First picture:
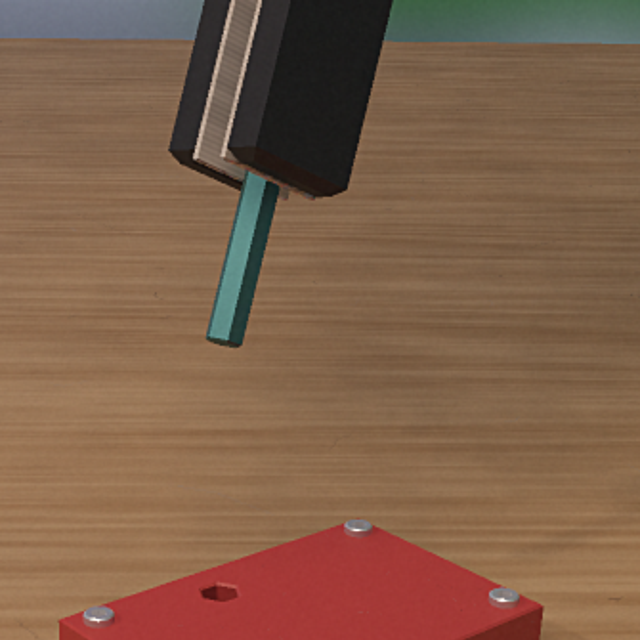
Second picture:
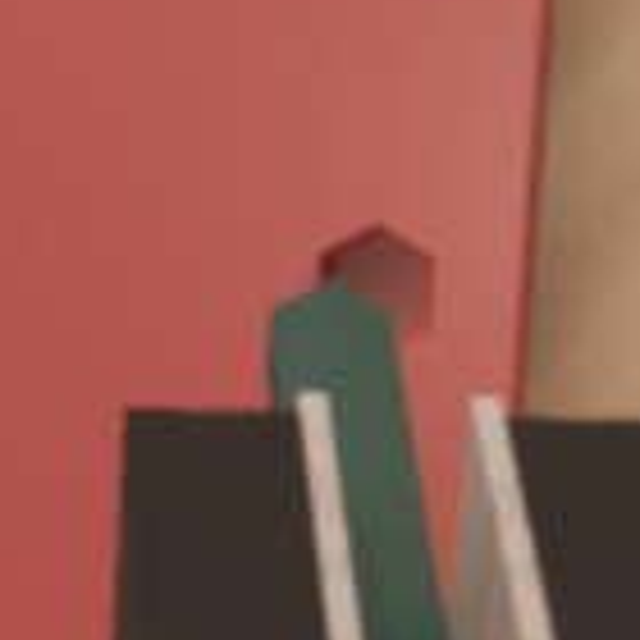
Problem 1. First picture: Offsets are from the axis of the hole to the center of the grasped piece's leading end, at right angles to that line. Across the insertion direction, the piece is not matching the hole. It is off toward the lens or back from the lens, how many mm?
Back from the lens, 2.2 mm.
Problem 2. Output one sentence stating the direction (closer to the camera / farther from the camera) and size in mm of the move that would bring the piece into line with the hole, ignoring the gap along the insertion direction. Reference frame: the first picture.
Move it 2.2 mm closer to the camera.
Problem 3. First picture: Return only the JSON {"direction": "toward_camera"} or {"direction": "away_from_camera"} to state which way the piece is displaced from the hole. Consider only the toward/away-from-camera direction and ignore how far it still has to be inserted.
{"direction": "away_from_camera"}
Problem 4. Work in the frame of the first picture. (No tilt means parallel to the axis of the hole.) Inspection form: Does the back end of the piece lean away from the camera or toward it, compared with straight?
The back end leans 25° away from the camera.
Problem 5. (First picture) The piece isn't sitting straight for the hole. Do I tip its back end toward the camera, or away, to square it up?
Toward
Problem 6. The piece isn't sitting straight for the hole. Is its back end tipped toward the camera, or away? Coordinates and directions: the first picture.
Away
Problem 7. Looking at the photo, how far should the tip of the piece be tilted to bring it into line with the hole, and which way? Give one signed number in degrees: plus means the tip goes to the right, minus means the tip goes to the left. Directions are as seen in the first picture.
12°
